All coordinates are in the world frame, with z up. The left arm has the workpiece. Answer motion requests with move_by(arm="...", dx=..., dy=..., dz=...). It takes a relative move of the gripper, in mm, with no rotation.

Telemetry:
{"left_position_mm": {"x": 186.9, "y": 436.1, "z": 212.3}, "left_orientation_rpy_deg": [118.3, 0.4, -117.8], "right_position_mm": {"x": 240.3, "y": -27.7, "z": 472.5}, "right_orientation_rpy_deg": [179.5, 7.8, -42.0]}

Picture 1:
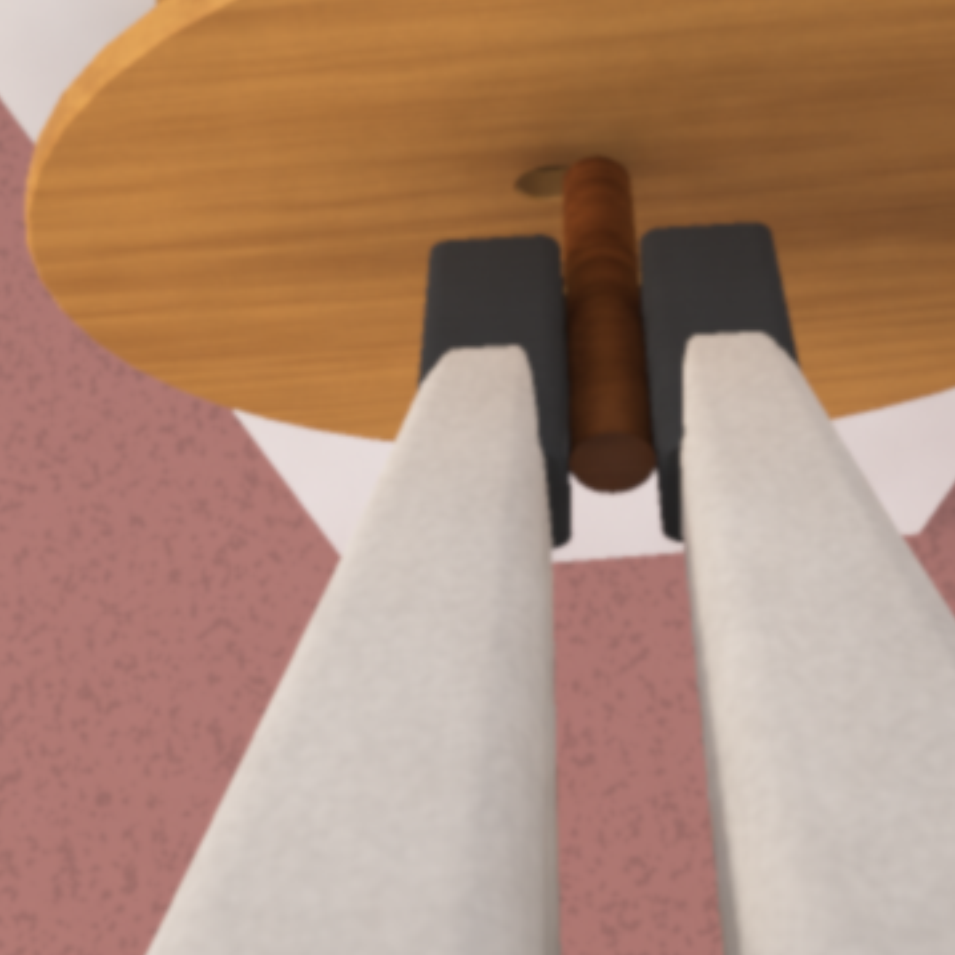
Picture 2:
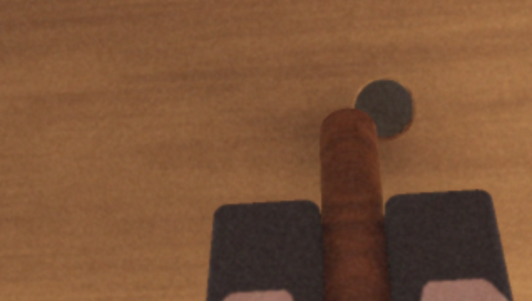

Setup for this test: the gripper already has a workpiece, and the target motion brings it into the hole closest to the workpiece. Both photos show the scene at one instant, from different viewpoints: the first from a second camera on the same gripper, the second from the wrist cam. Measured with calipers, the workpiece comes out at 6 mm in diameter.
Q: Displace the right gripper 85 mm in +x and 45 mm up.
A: move_by(arm="right", dx=85.0, dy=0.0, dz=45.0)
